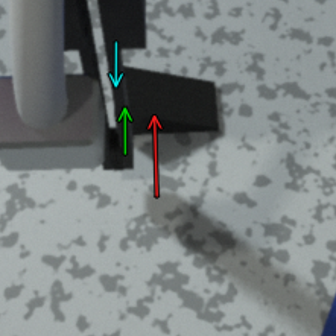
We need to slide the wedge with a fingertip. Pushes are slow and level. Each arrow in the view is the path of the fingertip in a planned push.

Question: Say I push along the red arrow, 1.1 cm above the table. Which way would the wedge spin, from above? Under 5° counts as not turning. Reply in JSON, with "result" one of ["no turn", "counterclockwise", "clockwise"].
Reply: {"result": "no turn"}

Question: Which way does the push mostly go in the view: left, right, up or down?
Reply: up

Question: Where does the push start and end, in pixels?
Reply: From (156, 196) to (154, 116)
